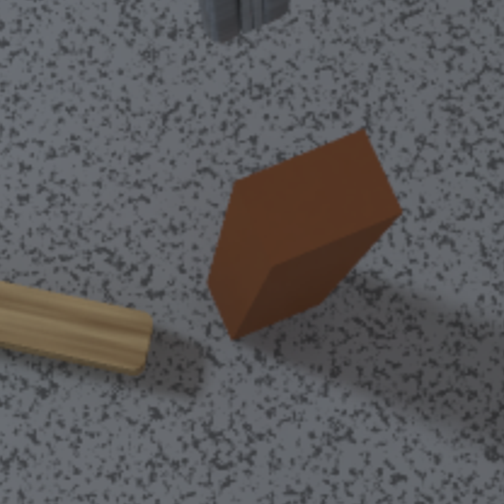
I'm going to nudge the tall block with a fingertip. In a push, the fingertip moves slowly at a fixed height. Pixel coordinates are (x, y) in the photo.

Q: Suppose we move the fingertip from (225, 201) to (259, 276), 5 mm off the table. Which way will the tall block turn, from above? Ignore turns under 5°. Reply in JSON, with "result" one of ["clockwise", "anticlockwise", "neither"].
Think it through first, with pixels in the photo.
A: In the photo, it goes mostly down.
The center of mass is at (285, 254). Projected to the push's height, it's at (264, 291).
The push's line passes through the center of mass.
Pushing down, through the center of mass, slides it with almost no turn.
Answer: {"result": "neither"}
